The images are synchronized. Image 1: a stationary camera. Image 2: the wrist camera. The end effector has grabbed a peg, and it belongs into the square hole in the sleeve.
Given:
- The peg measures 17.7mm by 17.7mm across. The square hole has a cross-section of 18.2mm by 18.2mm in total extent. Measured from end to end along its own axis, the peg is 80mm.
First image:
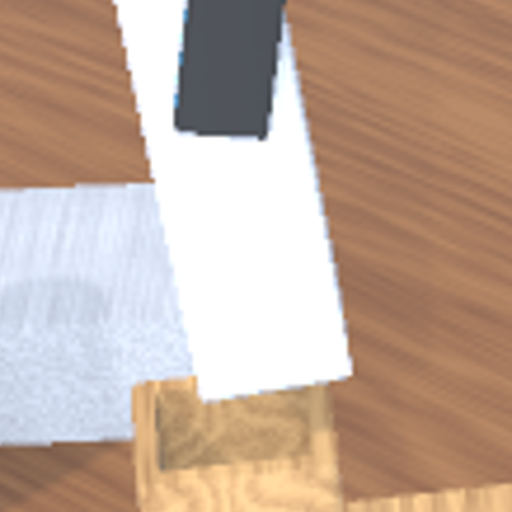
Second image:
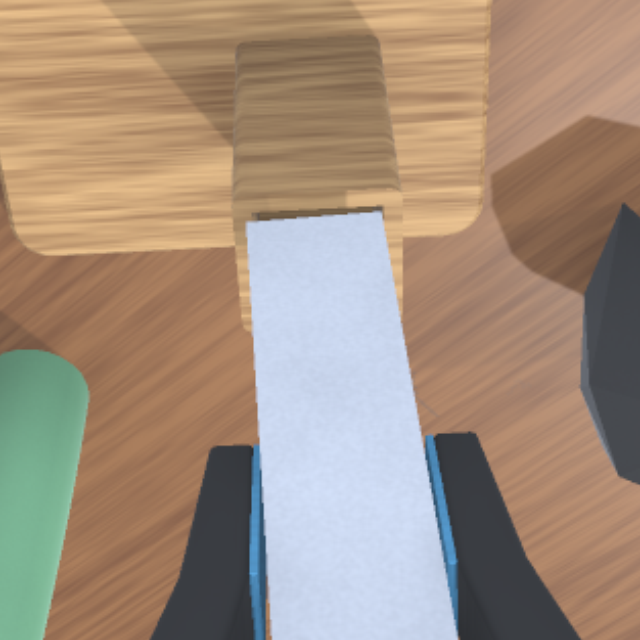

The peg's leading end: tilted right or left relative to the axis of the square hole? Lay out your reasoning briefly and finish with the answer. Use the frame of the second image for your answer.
Leading end at [316, 263]
50 mm back along its center line: [349, 551]
If it were straight, that would be at [331, 530]
The difference has a component of 17.6 px right
At about 9.23 px/mm, that's 17.6 / 9.23 = 1.9 mm
Its tail end leans asin(1.9 / 50) = 2° that way, so its leading end points left
Answer: Left
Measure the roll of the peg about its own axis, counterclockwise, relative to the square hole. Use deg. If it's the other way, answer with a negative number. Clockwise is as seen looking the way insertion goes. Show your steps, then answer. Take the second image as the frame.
Across its leading end, its midline runs from [259, 268] to [372, 259]
Matched to the square hole, that would run from [259, 268] to [372, 259]
So it's rolled about 0°
Answer: 0
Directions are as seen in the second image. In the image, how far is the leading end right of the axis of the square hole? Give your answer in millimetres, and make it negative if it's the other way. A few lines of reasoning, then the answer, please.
Leading end at [316, 263], square hole at [320, 263]
Gap along the axis ≈ 8.3 mm
Pushed straight in, it lands at [314, 229]
Its miss has a component of 4.0 px left
Scale that way ≈ 7.1 px/mm
Offset = 4.0 / 7.1 = 0.6 mm
Answer: -0.6
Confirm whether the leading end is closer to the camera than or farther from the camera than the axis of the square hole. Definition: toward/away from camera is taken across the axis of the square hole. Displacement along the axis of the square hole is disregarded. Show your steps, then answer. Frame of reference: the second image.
The second image: leading end at [316, 263], square hole at [320, 263]
The first image: leading end at [273, 355], square hole at [232, 423]
Let g be the gap along the axis, d the offset away from the second image's camera, and s the offset to the right in the second image
s ≈ -0.6 mm
In the second image it looks 0.1 mm out along the axis: 0.57 g + 0.82 d = 0.1
In the first image it looks 7.4 mm out along the axis: 0.85 g + 0.01 d - 0.52 s = 7.4
Solving: g = 8.4 mm, d = -5.7 mm
Answer: Closer
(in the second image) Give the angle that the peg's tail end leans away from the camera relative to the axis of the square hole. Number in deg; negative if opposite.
4
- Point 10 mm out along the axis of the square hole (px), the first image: [224, 351]
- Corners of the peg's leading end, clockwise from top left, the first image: [206, 331], [333, 309], [342, 379], [213, 401]
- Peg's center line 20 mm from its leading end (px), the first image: [244, 213]
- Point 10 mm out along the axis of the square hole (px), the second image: [322, 305]
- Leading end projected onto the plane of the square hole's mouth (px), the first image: [280, 415]
